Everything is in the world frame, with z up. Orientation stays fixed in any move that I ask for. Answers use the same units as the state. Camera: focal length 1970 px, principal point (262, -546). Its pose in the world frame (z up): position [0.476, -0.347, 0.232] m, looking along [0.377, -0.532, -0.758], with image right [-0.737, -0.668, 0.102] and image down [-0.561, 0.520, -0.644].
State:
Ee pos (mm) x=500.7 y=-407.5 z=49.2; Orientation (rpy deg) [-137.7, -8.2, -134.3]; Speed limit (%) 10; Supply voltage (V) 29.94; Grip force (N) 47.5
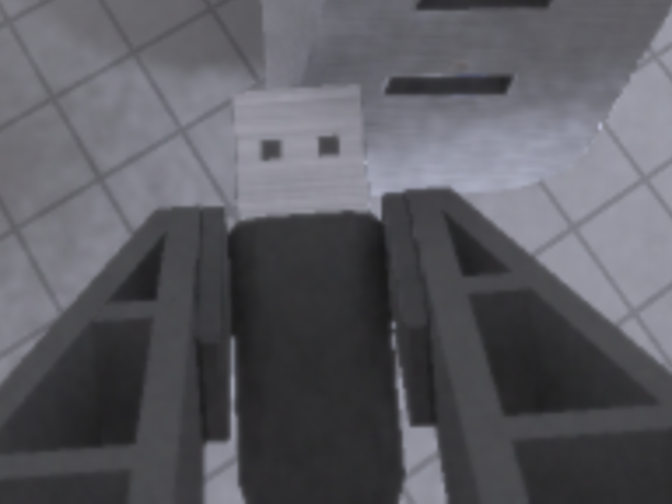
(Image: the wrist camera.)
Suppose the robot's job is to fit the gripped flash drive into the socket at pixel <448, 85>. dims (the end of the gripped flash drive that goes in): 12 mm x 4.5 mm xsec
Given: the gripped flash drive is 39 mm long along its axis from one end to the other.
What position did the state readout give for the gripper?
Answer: x=500.7 y=-407.5 z=49.2
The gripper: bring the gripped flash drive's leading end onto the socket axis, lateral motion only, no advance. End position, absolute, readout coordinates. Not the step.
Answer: x=489.9 y=-418.6 z=45.5
